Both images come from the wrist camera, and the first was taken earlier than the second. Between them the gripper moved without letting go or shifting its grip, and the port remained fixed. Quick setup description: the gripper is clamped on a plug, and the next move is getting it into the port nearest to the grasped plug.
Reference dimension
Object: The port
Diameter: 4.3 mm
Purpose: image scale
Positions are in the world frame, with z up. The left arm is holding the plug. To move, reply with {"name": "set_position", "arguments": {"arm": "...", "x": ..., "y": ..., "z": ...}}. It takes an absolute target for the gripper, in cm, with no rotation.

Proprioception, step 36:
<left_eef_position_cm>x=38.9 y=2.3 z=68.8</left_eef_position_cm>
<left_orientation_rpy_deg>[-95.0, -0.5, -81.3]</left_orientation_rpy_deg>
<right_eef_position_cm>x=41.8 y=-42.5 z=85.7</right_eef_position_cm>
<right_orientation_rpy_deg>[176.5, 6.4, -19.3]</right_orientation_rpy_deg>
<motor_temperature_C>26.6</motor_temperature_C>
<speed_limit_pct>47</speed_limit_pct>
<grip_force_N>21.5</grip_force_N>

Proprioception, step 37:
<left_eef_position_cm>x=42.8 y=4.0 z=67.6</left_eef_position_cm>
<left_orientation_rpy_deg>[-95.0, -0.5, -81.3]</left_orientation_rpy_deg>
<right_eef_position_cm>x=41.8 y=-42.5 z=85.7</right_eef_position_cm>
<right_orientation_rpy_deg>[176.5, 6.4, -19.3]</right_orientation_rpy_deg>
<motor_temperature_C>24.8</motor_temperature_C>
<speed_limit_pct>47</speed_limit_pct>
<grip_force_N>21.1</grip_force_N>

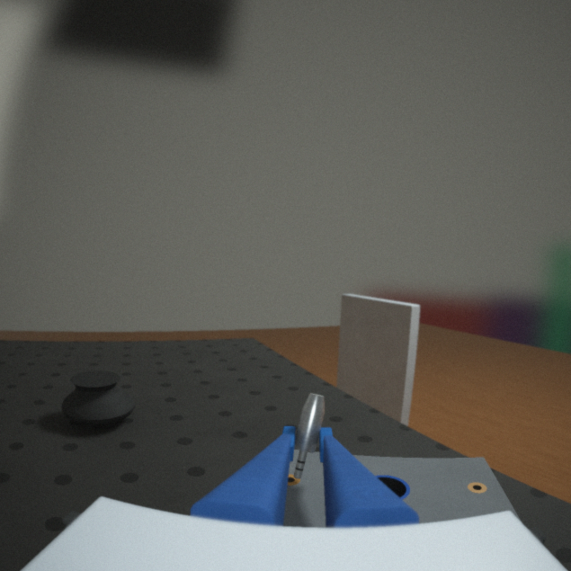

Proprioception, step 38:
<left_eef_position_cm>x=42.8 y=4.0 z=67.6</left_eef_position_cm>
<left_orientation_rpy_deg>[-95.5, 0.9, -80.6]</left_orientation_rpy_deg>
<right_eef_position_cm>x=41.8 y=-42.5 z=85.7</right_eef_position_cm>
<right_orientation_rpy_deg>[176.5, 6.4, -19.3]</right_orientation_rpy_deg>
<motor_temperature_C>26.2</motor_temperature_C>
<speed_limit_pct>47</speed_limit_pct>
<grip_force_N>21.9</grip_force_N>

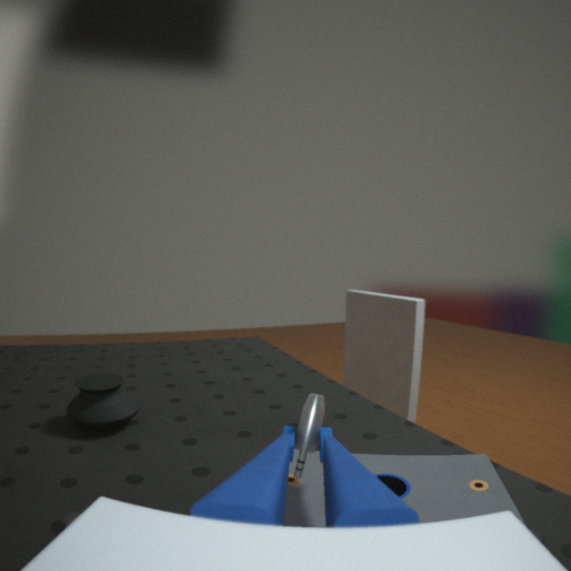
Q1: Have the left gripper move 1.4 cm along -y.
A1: {"name": "set_position", "arguments": {"arm": "left", "x": 42.8, "y": 2.6, "z": 67.6}}
